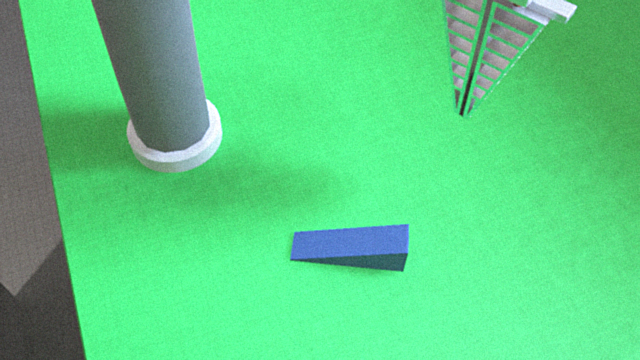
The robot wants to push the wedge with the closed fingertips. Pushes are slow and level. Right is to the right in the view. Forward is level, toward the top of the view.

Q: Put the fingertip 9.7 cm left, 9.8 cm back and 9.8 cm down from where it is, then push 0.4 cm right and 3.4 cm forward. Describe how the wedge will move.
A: It slides, and turns clockwise by about 30° (seen from above).
